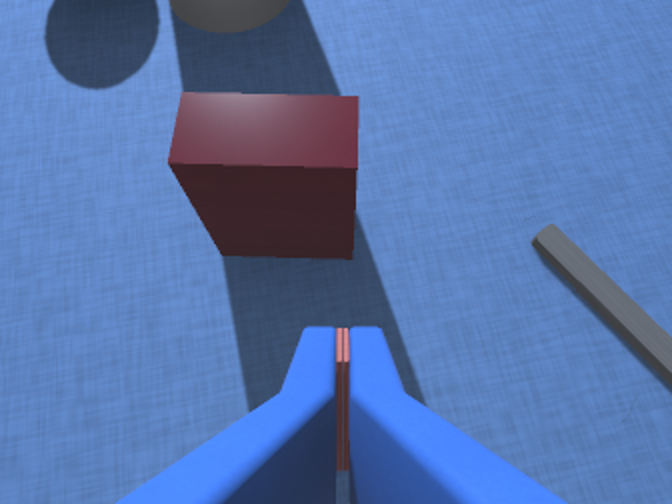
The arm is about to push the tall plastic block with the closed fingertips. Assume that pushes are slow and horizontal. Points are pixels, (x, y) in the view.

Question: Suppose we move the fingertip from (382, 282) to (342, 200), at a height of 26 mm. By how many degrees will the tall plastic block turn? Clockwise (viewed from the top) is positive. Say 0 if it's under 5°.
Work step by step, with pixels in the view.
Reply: In the view, it goes mostly up.
The center of mass is at (279, 188). Projected to the push's height, it's at (284, 206).
The push's line passes right of the center of mass.
Pushing up, right of the center of mass, turns it counterclockwise.
Answer: -35
